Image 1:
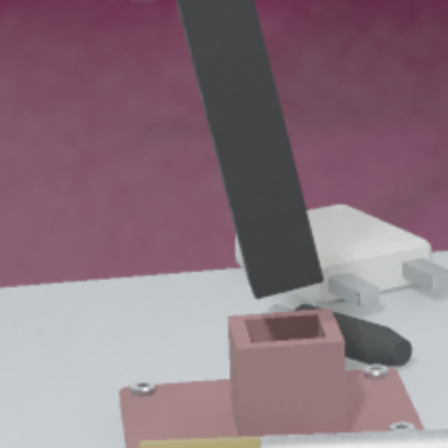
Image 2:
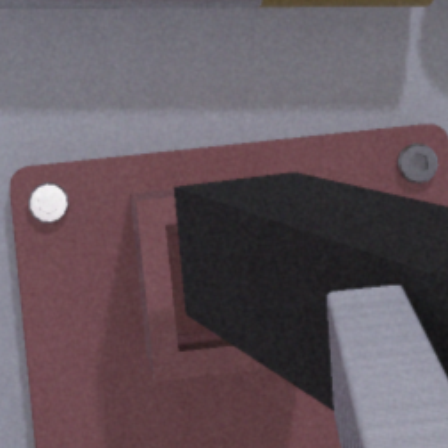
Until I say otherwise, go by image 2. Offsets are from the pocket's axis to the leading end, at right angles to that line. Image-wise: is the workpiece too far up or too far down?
Too far up
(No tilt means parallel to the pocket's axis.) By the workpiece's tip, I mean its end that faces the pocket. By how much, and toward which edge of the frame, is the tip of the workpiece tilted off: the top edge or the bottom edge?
3° toward the top edge
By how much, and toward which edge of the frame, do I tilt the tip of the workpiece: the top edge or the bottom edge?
3° toward the bottom edge
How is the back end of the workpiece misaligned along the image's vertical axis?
Tilted down
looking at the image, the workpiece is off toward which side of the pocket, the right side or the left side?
the left side
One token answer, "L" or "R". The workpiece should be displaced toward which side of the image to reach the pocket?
R
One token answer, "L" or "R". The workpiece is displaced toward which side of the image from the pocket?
L
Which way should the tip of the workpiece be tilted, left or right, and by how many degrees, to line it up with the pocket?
Right, 12 degrees
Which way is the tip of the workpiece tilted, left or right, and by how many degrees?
Left, 12 degrees
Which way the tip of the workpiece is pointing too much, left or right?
It points too much to the left.
